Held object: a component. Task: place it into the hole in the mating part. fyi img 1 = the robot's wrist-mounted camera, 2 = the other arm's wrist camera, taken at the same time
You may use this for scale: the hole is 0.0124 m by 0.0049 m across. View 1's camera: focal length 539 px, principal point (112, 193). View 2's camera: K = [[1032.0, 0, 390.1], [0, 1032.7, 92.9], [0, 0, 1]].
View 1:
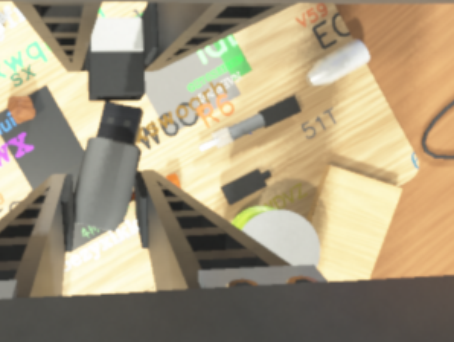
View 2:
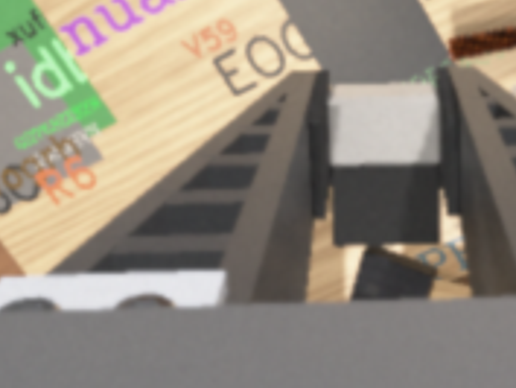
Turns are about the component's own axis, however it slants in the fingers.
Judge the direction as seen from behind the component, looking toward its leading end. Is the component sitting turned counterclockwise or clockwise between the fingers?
Counterclockwise
